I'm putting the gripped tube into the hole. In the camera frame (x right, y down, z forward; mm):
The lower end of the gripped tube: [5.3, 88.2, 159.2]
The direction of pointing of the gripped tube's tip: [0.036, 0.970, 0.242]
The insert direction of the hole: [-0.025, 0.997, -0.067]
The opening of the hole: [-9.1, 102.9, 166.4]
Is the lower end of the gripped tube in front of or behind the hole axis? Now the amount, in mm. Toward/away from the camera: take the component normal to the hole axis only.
In front, 8.2 mm
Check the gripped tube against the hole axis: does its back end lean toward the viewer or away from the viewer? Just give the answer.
Toward
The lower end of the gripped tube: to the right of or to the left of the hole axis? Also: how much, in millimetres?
Right, 14.1 mm
